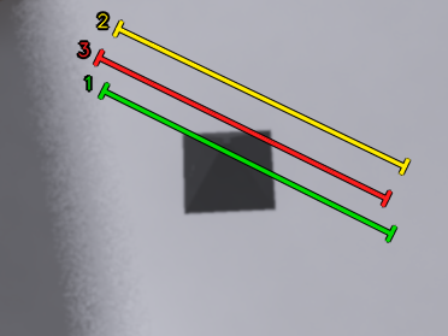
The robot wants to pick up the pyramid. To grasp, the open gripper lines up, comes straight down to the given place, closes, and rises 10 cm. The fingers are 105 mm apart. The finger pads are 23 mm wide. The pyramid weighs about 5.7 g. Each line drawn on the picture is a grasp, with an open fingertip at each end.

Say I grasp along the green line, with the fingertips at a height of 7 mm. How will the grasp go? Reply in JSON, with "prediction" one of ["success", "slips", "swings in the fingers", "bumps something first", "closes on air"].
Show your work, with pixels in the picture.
Open fingertips: (103, 91) and (391, 233)
Way in: clear.
The fingers overlap it by 14 mm from their tips.
They meet a corner or a slope.
That's too steep for friction to hold.
Answer: {"prediction": "slips"}
